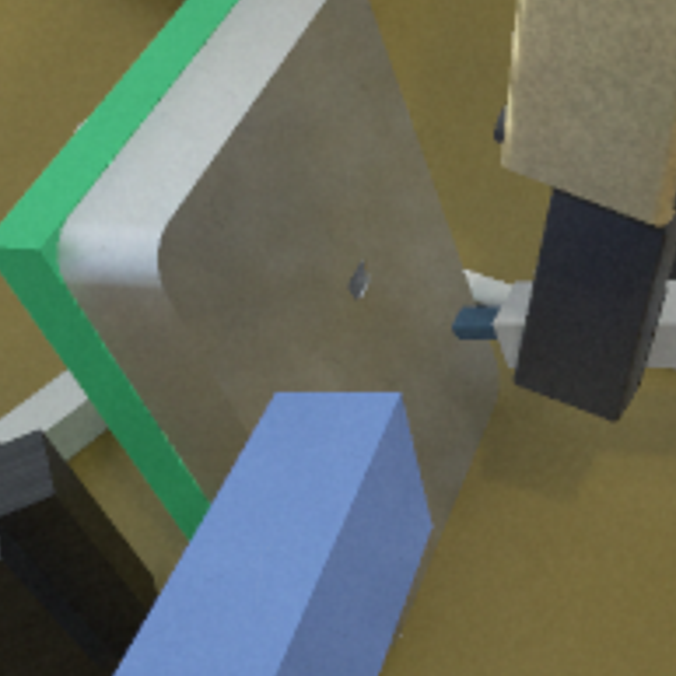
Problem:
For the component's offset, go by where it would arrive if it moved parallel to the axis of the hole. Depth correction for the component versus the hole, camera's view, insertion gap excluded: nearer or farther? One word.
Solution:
nearer

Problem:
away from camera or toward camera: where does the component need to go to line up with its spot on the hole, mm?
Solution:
toward camera, 2 mm

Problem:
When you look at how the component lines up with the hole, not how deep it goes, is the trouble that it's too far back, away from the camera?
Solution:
Yes

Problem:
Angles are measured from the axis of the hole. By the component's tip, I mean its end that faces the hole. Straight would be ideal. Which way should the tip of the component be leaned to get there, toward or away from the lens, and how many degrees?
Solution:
Toward the lens, 3°

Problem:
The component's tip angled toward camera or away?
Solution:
away

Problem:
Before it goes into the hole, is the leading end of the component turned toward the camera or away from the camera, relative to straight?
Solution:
away

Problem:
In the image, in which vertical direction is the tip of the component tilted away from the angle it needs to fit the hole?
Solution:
Down

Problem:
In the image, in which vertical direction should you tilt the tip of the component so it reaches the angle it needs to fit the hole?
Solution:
Up

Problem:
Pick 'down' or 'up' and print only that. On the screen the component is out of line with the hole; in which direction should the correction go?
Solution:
up

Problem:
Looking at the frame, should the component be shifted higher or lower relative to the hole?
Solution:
Higher

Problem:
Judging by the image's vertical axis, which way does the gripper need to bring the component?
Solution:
Up
